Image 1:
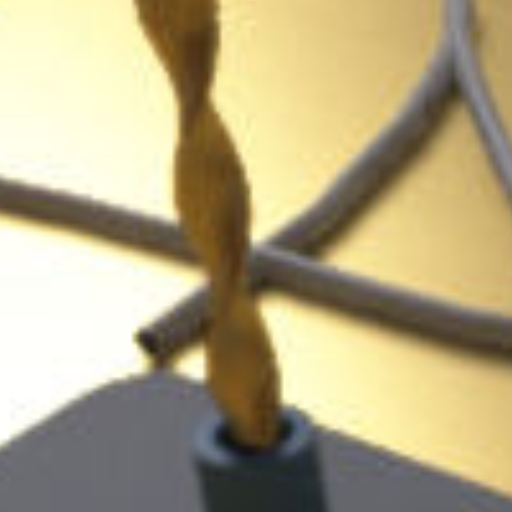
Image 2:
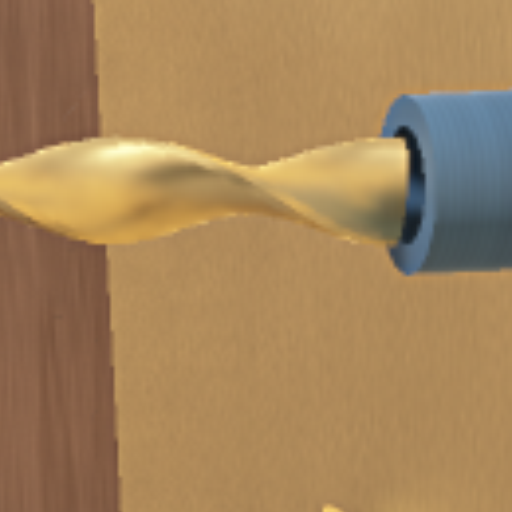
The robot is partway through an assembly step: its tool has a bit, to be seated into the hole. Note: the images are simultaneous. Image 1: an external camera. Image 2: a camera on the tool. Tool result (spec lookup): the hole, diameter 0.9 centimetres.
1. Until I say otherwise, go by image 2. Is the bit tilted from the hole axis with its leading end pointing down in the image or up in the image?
down
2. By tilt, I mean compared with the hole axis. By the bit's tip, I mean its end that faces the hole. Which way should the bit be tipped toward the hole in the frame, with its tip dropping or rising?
rising
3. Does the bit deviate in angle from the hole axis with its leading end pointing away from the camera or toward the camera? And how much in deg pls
away, 1°
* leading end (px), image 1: (252, 432)
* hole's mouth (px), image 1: (253, 432)
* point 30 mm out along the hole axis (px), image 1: (211, 185)
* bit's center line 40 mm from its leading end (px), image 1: (191, 87)
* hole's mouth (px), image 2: (405, 185)
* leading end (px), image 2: (398, 191)
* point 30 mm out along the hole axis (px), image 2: (10, 203)
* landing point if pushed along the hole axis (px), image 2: (403, 191)
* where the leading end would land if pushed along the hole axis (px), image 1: (253, 435)
